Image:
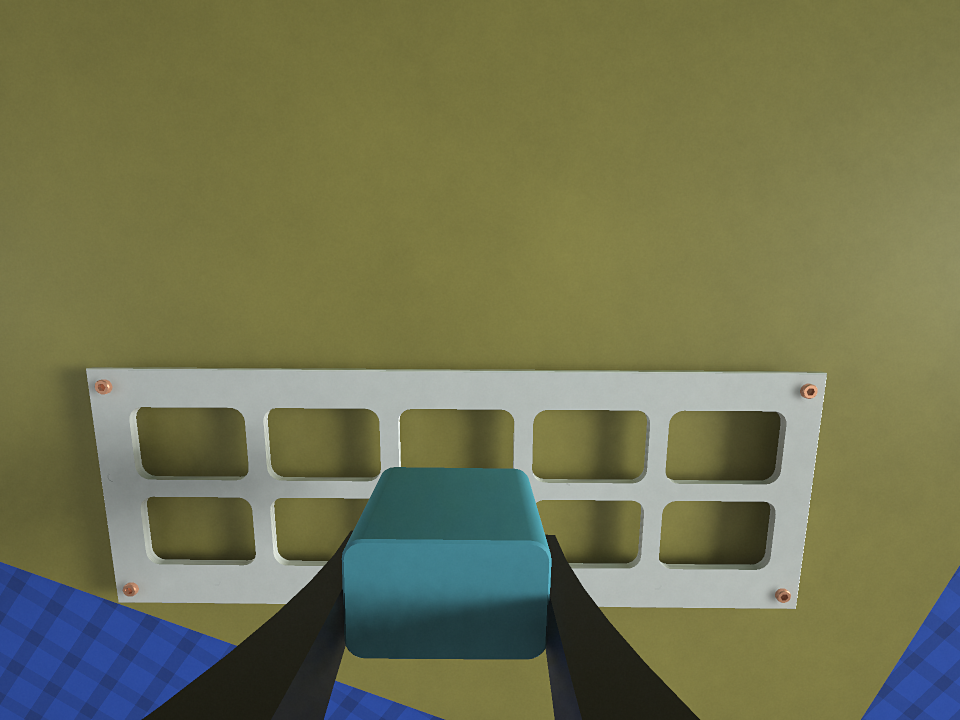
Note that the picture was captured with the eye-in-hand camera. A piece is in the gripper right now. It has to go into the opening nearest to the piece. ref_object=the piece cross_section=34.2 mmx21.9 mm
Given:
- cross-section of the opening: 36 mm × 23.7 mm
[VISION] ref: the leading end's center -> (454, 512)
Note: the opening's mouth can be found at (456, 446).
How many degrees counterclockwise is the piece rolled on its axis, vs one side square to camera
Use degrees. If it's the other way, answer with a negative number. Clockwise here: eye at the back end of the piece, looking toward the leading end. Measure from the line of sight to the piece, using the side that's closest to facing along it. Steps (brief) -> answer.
Across its leading end, its midline runs from (382, 511) to (526, 512)
Square to the camera, that would run from (382, 506) to (525, 517)
So it's rolled about 4° counterclockwise
Answer: 4
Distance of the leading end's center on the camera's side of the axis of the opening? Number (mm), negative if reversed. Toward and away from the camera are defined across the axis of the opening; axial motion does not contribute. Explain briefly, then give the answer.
Leading end at (454, 512), opening at (456, 446)
Gap along the axis ≈ 36.6 mm
Pushed straight in, it lands at (461, 454)
Its miss has a component of 7.3 px farther from the camera
Scale that way ≈ 3.06 px/mm
Offset = 7.3 / 3.06 = 2.4 mm
Answer: -2.4
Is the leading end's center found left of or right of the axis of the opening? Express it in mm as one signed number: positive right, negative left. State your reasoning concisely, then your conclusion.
Leading end at (454, 512), opening at (456, 446)
Gap along the axis ≈ 36.6 mm
Pushed straight in, it lands at (461, 454)
Its miss has a component of 6.5 px right
Scale that way ≈ 3.21 px/mm
Offset = 6.5 / 3.21 = 2.0 mm
Answer: 2.0
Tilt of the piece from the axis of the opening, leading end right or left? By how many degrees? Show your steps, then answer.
Leading end at (454, 512)
30 mm back along its center line: (446, 600)
If it were straight, that would be at (443, 601)
The difference has a component of 3.5 px right
At about 6.03 px/mm, that's 3.5 / 6.03 = 0.6 mm
Its back end leans asin(0.6 / 30) = 1° that way, so its leading end points left
Answer: 1 degree left
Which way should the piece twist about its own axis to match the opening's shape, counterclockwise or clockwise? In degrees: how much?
1 degree counterclockwise
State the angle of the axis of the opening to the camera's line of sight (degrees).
20
